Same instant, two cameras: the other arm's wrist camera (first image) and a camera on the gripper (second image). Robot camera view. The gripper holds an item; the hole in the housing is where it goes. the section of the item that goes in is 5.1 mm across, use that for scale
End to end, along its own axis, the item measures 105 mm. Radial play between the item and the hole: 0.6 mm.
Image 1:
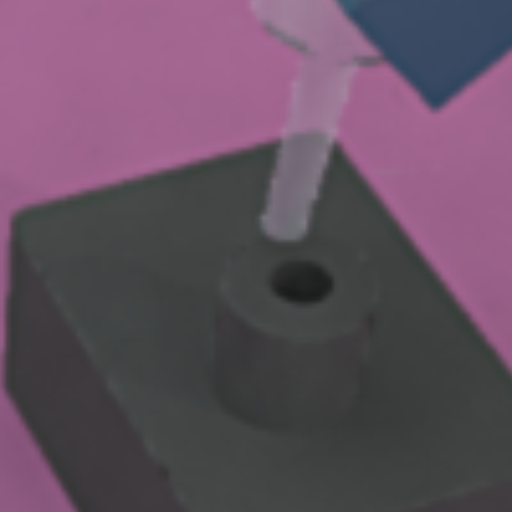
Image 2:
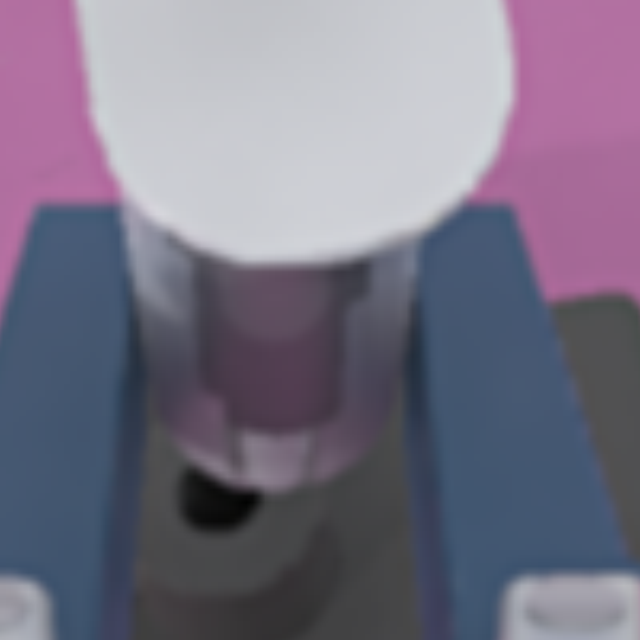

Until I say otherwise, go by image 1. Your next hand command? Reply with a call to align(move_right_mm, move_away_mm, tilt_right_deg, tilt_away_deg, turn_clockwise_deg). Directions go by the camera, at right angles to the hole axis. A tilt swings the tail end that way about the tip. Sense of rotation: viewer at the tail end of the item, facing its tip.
align(2.7, -3.5, -5, -8, 0)
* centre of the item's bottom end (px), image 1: (282, 229)
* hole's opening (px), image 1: (301, 282)
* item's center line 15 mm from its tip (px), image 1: (319, 93)
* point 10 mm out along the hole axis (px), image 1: (315, 202)
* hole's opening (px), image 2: (218, 493)
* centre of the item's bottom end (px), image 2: (275, 463)
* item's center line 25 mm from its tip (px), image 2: (274, 355)
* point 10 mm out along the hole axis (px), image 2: (202, 437)
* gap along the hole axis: 0.31 cm
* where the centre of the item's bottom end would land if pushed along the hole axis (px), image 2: (279, 480)
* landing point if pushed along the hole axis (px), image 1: (278, 253)
